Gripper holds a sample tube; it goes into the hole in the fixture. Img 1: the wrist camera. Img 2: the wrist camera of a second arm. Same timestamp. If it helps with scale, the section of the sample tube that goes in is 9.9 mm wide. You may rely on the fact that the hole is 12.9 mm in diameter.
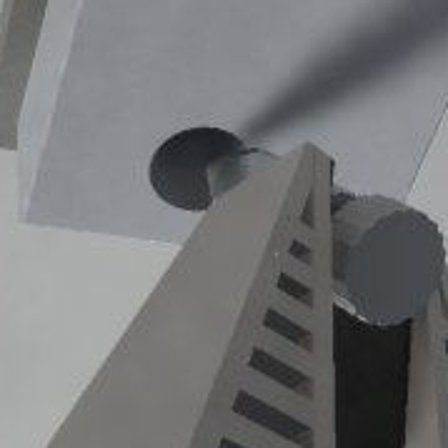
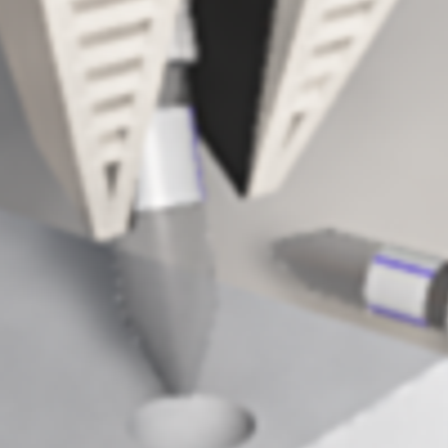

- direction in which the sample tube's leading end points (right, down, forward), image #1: [-0.61, -0.27, 0.74]
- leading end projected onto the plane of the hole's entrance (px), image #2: [183, 416]

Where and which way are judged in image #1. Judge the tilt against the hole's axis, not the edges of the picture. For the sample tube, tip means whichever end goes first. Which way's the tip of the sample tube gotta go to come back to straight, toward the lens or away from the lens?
Toward

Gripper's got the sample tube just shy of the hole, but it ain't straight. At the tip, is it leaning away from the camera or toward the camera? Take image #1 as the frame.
Away
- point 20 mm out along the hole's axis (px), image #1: [224, 269]
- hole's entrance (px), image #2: [191, 425]
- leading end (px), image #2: [183, 396]
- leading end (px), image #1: [215, 169]
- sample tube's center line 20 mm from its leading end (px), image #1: [298, 214]
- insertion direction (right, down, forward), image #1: [-0.29, -0.58, 0.76]
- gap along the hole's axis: 2.3 mm
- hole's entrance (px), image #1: [201, 169]
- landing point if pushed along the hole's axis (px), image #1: [213, 159]

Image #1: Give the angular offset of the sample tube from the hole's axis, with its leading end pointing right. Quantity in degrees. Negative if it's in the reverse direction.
-22
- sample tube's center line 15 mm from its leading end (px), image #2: [161, 248]
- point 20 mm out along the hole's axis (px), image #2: [187, 243]

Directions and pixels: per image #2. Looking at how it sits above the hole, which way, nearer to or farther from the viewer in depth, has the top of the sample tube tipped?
Away from the viewer

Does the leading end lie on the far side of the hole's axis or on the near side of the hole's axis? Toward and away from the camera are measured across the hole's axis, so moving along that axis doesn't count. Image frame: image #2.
far side
